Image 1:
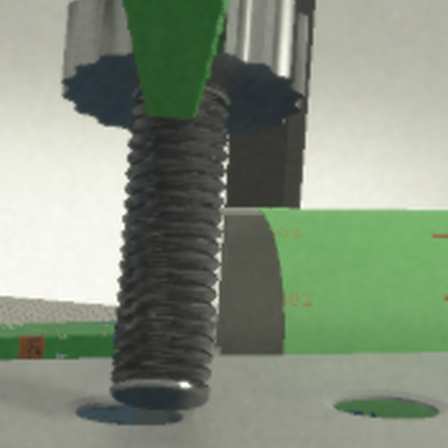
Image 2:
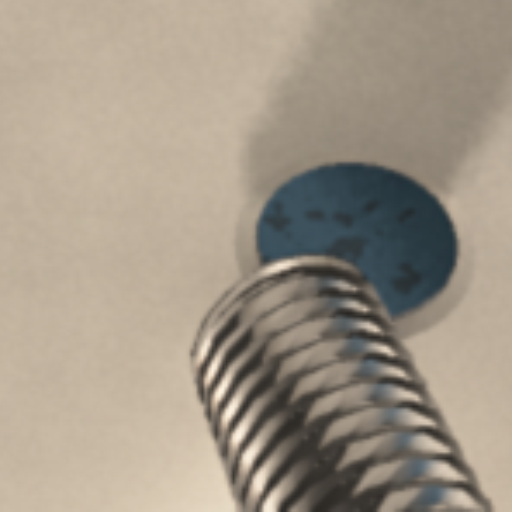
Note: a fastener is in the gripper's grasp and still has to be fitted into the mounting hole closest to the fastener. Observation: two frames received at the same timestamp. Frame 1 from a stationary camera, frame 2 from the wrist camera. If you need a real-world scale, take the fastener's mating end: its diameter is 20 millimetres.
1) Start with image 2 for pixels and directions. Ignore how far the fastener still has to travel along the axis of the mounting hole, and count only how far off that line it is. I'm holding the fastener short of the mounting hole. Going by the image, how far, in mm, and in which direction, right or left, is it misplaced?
5.0 mm, left
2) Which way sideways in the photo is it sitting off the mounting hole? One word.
left
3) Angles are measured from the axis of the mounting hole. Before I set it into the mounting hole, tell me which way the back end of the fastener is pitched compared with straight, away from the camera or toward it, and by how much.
Toward the camera by 10°
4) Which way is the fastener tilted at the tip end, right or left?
Left
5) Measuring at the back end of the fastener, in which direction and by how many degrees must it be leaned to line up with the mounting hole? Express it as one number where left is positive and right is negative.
+26°
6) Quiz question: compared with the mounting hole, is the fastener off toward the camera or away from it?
Away from it
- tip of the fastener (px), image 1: (159, 398)
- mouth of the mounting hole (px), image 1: (129, 410)
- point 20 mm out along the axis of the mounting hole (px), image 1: (134, 310)
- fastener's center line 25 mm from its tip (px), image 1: (168, 275)
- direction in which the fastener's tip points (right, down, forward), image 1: [-0.09, 0.97, -0.20]
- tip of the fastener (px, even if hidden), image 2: (285, 332)
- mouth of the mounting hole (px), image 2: (355, 251)
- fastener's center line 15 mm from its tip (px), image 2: (329, 435)
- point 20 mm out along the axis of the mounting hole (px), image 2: (318, 407)
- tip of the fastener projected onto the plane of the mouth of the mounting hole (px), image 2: (294, 300)
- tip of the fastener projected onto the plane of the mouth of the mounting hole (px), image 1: (157, 420)
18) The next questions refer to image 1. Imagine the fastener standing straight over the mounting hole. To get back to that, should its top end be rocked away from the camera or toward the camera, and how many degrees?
Toward the camera, 28 degrees.
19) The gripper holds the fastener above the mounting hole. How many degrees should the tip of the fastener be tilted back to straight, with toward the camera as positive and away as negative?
-28°
